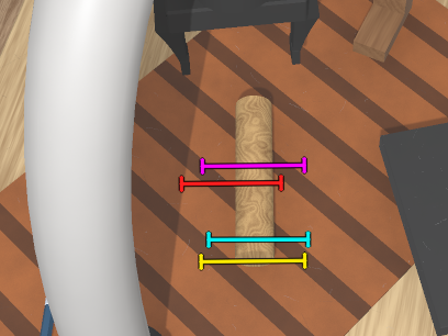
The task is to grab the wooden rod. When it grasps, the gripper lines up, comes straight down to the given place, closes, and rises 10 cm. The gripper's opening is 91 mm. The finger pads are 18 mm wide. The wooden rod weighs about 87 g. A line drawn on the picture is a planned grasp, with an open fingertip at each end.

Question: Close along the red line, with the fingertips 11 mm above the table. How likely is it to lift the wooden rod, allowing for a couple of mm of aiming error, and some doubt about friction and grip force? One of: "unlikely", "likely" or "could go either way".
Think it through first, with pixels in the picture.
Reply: Open fingertips: (181, 183) and (281, 182)
Way in: clear.
The fingers overlap it by 23 mm from their tips.
Width at the pads: 33 mm
Once gripped, the pads press on it head-on.
Weight: about 87 g
Center of mass: (254, 178), 2 mm horizontally from the middle of where it's gripped
The pads can hold that.
Answer: likely
